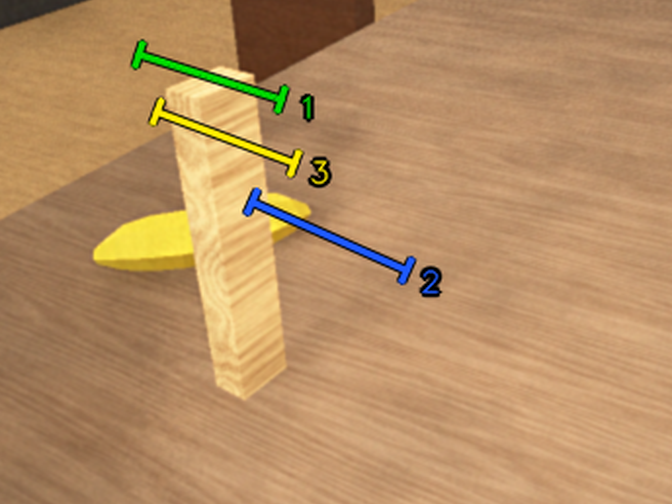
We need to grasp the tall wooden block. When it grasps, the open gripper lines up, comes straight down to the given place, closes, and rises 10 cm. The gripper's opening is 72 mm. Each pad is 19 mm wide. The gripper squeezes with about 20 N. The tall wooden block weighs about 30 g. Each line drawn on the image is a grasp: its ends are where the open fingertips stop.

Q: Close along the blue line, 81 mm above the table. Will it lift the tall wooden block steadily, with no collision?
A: No
